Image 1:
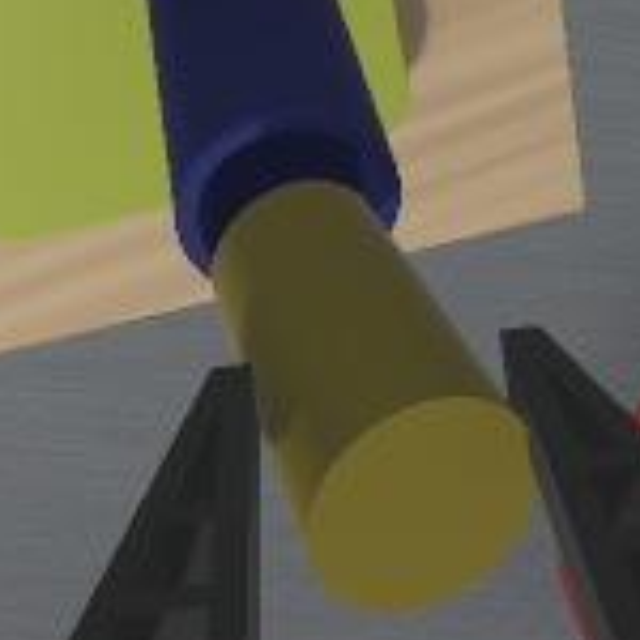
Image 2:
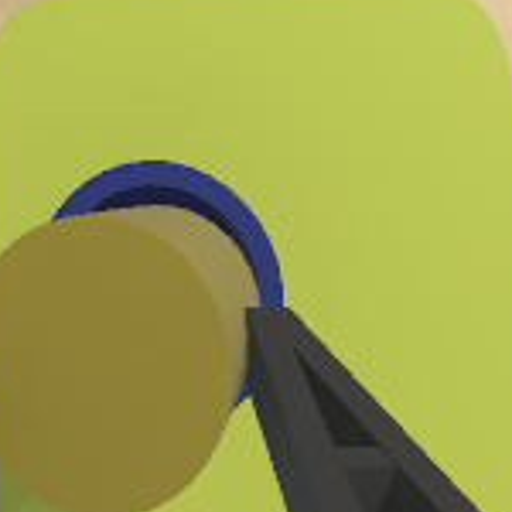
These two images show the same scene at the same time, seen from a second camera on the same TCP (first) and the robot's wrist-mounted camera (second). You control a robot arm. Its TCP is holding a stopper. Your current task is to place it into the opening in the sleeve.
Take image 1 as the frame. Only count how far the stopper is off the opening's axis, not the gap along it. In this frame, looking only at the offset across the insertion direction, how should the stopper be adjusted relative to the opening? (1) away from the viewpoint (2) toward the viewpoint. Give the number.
1

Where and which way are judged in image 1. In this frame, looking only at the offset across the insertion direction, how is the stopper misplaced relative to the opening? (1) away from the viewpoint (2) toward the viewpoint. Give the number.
2

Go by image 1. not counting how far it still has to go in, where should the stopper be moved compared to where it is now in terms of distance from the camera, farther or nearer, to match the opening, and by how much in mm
farther, 0.7 mm

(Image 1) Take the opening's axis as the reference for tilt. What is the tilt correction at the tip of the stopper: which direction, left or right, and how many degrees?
Right, 10°

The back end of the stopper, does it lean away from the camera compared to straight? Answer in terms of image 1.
No
